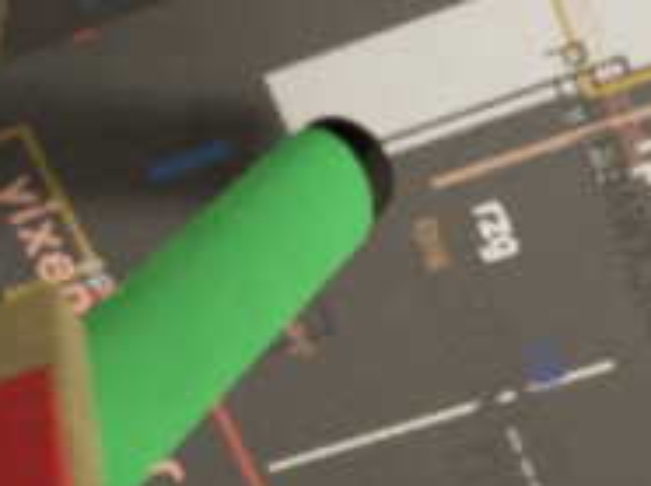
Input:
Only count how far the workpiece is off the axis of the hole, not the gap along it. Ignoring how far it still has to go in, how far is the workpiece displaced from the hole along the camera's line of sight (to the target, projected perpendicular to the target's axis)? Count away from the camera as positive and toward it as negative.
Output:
-3.7 mm
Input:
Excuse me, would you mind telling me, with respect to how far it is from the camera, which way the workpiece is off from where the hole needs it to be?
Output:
Too near the camera
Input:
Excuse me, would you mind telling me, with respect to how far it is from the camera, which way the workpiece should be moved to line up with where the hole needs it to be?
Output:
Farther from the camera
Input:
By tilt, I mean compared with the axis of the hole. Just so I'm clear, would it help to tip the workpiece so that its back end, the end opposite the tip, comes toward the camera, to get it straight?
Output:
No
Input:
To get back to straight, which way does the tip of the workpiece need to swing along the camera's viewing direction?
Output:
Toward the camera
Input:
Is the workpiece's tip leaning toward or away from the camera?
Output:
It's leaning away from the camera.
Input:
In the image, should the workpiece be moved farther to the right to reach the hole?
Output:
Yes
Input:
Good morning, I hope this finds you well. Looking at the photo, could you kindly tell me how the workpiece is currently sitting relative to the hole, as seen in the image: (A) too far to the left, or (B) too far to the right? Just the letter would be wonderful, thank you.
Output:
A
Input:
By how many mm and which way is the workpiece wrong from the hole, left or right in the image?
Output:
2.0 mm left
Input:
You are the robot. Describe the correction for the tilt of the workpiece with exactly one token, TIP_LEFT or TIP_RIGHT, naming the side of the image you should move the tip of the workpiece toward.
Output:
TIP_LEFT
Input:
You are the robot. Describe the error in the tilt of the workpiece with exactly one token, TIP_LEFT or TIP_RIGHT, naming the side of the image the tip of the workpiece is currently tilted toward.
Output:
TIP_RIGHT
